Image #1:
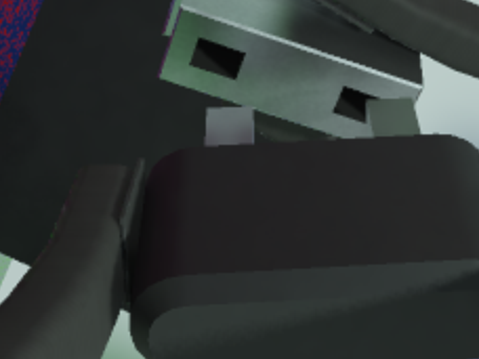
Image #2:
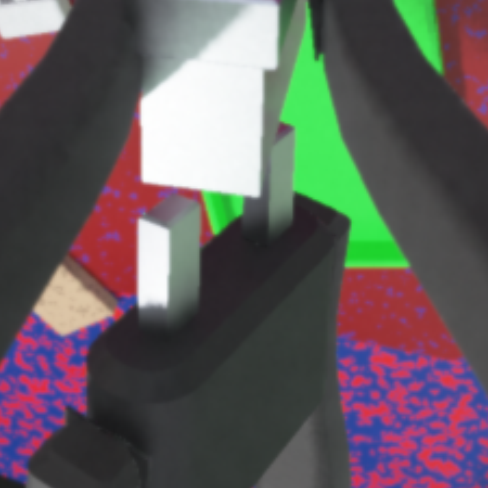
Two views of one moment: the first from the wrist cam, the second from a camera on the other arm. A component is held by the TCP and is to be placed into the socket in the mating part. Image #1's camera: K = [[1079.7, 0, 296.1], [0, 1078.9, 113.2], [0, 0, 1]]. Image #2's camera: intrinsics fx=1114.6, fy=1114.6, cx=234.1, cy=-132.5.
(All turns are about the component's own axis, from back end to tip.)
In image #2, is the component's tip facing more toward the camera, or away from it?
toward
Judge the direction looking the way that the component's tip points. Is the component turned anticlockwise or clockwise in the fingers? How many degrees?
anticlockwise, 1°
